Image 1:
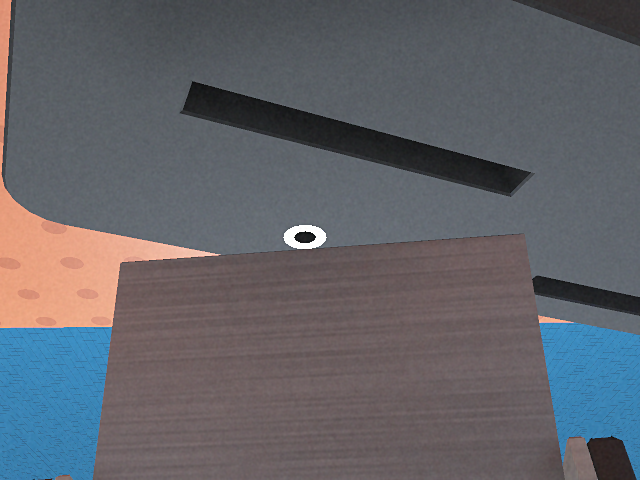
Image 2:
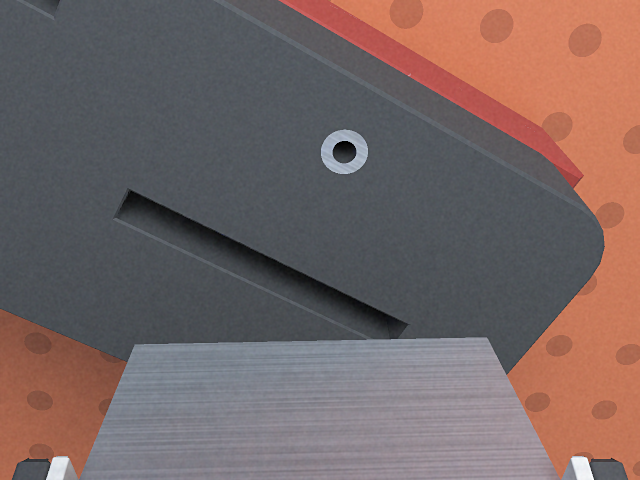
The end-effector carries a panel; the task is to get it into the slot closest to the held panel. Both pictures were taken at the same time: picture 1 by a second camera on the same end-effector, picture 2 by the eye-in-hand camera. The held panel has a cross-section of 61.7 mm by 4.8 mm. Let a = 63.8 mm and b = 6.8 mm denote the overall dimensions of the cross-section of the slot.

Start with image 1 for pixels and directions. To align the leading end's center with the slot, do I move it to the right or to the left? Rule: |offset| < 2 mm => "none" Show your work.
Leading end at (318, 254), slot at (368, 145)
Gap along the axis ≈ 23.1 mm
Pushed straight in, it lands at (315, 141)
Its miss has a component of 52.4 px to the left
Scale that way ≈ 5.77 px/mm
Offset = 52.4 / 5.77 = 9.1 mm
So: right

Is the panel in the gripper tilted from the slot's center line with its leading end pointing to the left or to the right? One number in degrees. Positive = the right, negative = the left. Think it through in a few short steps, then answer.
Leading end at (318, 254)
30 mm back along its center line: (320, 453)
If it were straight, that would be at (322, 447)
The difference has a component of 3.4 px to the left
At about 7.51 px/mm, that's 3.4 / 7.51 = 0.5 mm
Its rear end leans asin(0.5 / 30) = 1° that way, so its leading end points to the right
So: 1

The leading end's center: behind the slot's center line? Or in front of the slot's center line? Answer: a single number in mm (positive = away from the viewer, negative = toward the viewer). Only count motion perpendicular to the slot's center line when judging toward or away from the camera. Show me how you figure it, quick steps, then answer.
Image 1: leading end at (318, 254), slot at (368, 145)
Image 2: leading end at (312, 352), slot at (268, 274)
Let g be the gap along the axis, d the offset away from image 1's camera, and s the offset to the right in image 1
s ≈ -9.1 mm
In image 1 it looks 16.0 mm out along the axis: 0.75 g + 0.66 d + 0.03 s = 16.0
In image 2 it looks 12.8 mm out along the axis: 0.51 g - 0.86 d + 0.04 s = 12.8
Solving: g = 23.1 mm, d = -1.6 mm
So: -1.6

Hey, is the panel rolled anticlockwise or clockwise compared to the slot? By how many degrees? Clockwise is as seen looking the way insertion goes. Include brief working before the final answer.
Across its leading end, its midline runs from (126, 268) to (522, 240)
Matched to the slot, that would run from (113, 220) to (487, 282)
So it's rolled about 30° anticlockwise
So: anticlockwise, 30°

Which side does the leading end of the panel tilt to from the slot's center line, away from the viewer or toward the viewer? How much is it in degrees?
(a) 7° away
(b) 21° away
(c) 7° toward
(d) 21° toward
c

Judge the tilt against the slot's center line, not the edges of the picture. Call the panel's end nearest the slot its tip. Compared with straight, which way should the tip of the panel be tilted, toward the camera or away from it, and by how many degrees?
Away from the camera, 7°

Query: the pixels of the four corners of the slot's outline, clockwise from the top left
(192, 83), (531, 174), (510, 195), (182, 111)

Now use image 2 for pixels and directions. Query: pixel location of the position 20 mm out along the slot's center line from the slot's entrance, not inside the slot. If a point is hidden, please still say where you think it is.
(262, 331)

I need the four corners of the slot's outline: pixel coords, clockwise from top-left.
(128, 190), (408, 325), (391, 348), (115, 218)

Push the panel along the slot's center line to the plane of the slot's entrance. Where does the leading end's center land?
(312, 283)

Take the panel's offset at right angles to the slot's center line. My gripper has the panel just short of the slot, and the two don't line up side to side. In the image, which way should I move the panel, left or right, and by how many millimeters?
Left, 9.1 mm

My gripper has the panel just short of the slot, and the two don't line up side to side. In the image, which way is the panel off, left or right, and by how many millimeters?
Right, 9.1 mm

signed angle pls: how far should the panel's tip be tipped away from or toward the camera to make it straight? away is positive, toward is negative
-7°
